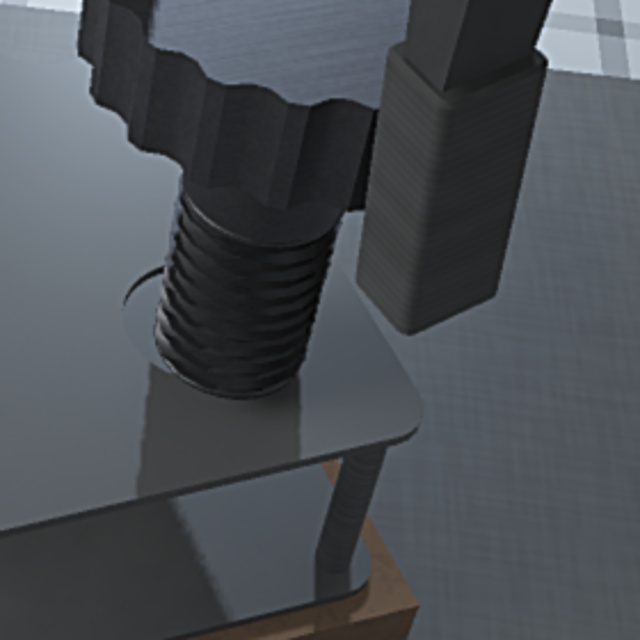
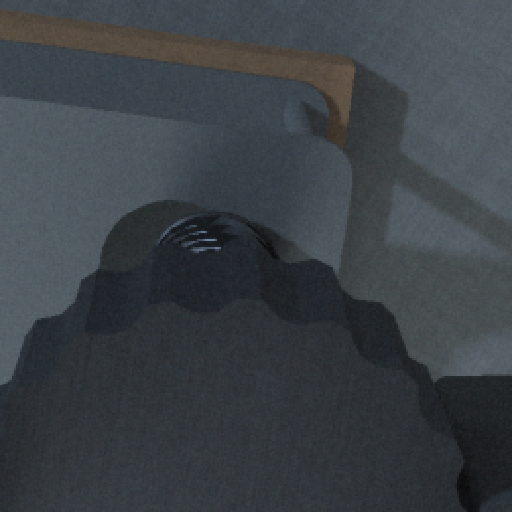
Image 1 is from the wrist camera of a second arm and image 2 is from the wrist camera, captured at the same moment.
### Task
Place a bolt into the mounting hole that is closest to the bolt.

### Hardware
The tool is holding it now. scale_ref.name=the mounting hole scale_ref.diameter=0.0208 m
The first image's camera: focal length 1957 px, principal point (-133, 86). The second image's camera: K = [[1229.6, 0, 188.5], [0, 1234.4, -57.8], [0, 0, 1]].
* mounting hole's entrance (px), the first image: (201, 320)
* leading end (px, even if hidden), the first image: (228, 343)
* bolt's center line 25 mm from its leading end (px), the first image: (258, 208)
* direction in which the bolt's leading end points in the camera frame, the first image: [-0.02, 0.74, 0.67]
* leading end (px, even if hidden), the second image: (213, 273)
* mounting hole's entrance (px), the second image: (170, 268)
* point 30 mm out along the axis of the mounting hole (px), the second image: (164, 365)
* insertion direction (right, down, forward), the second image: [0.01, -0.13, 0.99]
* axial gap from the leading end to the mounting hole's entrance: 1.9 mm
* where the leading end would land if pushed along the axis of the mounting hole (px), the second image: (213, 268)
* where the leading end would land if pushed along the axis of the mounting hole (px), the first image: (226, 353)
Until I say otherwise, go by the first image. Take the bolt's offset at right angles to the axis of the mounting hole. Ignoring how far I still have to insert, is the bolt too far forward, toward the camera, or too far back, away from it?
It's too far forward.
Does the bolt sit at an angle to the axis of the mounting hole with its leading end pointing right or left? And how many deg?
0.0°
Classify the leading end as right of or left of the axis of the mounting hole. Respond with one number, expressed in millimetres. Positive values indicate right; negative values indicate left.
4.0
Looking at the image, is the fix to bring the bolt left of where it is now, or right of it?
The fix is to bring it left.
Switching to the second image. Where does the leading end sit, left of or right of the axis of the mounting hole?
right
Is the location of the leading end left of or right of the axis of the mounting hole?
right
